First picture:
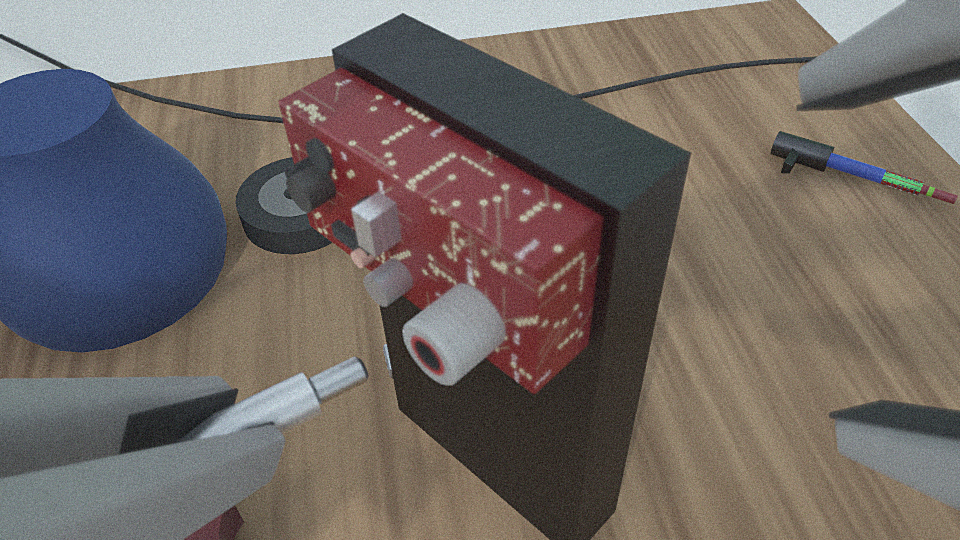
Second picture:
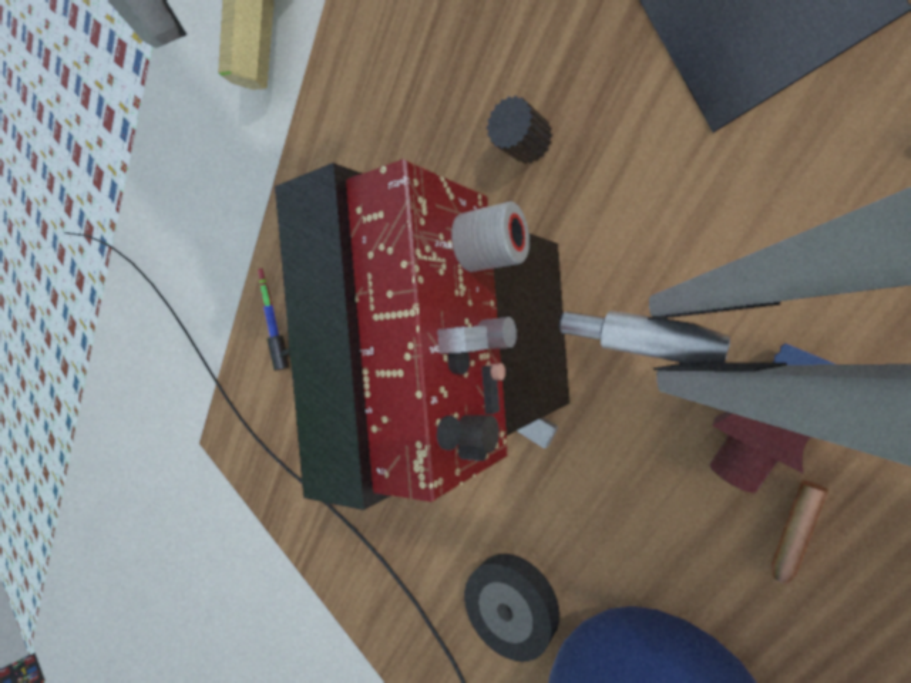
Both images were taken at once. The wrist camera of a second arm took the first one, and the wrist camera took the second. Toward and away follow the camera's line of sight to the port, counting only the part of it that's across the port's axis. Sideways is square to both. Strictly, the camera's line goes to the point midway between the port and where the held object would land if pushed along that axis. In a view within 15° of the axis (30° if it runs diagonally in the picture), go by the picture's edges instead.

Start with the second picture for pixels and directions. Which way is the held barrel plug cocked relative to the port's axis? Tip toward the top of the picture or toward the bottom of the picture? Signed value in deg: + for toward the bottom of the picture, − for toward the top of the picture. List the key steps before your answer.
Tip at (562, 321)
30 mm back along its center line: (699, 345)
If it were straight, that would be at (702, 309)
The difference has a component of 34.5 px toward the bottom of the picture
At about 4.79 px/mm, that's 34.5 / 4.79 = 7.2 mm
Its back end leans asin(7.2 / 30) = 14° that way, so its tip points toward the top of the picture
So: -14
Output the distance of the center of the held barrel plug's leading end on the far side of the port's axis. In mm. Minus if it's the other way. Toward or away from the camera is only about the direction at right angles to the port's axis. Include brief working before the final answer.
The second picture: tip at (562, 321), port at (517, 232)
The first picture: tip at (363, 367), port at (427, 355)
Let g be the gap along the axis, d the offset away from the second picture's camera, and s the offset downward in the second picture
s ≈ 21.0 mm
In the second picture it looks 7.0 mm out along the axis: 0.91 g + 0.4 d - 0.05 s = 7.0
In the first picture it looks -6.0 mm across the axis (down is positive): 0.61 d - 0.79 s = -6.0
Solving: g = 1.2 mm, d = 17.4 mm
So: 17.4
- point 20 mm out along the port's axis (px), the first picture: (331, 433)
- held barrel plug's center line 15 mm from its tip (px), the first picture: (291, 402)
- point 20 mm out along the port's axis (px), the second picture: (617, 211)
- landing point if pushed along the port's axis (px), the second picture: (557, 322)
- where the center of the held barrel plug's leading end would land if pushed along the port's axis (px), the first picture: (368, 363)
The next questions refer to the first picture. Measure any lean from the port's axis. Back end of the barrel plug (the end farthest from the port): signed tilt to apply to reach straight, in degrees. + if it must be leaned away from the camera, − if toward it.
-7°
